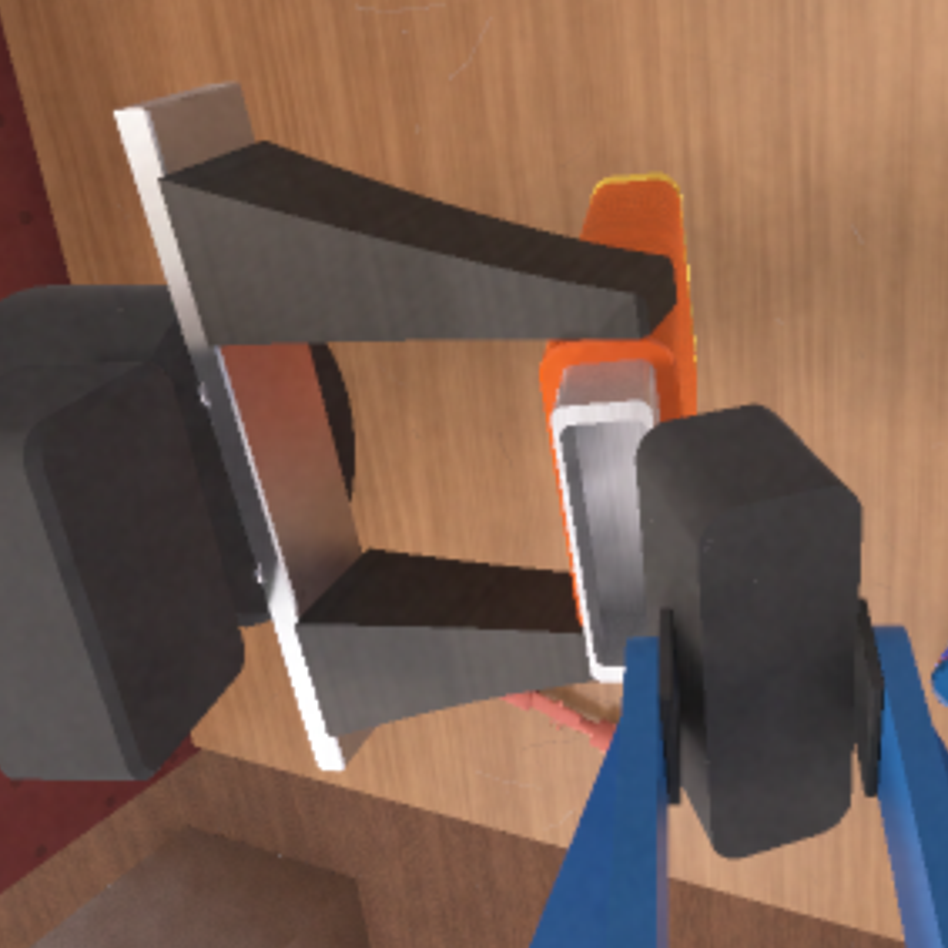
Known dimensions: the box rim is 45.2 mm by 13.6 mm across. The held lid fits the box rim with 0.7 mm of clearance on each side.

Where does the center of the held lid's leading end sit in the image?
(714, 587)
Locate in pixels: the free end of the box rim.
(619, 550)
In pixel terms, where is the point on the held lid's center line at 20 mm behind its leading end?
(776, 679)
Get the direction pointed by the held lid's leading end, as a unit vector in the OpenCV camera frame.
[-0.34, -0.48, 0.81]
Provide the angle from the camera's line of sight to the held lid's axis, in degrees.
39 deg
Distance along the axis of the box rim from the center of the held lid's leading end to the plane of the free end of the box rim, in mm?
16 mm
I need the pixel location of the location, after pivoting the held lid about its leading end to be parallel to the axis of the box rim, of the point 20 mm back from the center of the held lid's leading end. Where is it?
(718, 681)
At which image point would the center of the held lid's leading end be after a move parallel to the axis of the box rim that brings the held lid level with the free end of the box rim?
(712, 527)
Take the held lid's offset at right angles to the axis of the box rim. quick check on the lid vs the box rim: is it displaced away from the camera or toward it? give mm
toward the camera, 4 mm
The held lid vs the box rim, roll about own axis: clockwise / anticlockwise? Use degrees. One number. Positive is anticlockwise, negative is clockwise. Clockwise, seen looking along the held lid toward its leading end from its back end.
-2
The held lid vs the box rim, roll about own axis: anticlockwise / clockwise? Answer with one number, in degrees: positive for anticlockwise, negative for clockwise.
-2
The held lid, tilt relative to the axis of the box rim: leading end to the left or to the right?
Left
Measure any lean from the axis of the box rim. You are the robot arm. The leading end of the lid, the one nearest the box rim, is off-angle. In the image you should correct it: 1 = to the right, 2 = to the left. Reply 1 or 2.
1
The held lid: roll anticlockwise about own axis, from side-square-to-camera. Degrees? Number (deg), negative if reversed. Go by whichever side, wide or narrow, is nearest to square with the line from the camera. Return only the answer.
-26
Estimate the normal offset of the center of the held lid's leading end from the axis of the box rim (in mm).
14 mm
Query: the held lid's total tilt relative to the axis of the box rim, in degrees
19 deg
